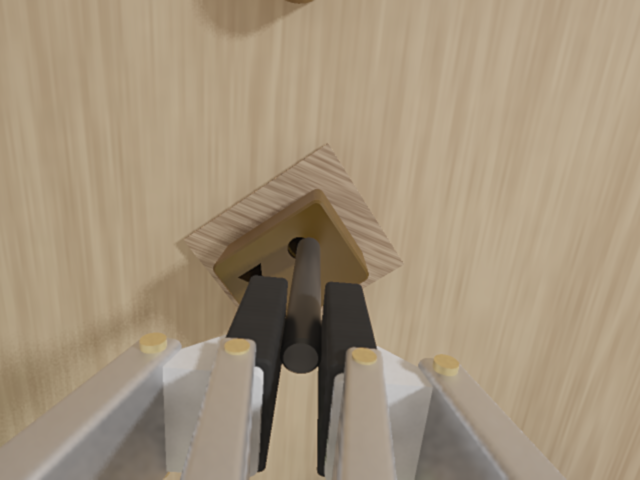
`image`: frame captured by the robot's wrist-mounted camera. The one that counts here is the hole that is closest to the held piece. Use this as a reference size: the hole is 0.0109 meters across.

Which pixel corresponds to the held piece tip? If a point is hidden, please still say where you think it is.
(308, 247)

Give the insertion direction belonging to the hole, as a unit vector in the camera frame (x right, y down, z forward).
[0.00, -0.30, 0.96]

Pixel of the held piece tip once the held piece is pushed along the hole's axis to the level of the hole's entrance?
(309, 245)

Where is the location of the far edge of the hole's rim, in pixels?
(298, 259)

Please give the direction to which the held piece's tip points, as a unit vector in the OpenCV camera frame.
[0.00, -0.30, 0.96]

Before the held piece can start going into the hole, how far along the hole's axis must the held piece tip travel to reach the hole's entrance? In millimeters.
3.7 mm

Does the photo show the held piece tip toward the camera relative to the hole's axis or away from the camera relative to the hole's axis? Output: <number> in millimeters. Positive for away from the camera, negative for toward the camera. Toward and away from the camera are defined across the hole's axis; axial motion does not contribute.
-2.0

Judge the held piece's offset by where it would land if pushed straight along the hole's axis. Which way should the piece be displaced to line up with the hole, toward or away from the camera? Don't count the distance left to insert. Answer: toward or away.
away

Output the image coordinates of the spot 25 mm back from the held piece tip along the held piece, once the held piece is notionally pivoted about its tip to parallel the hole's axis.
(307, 268)
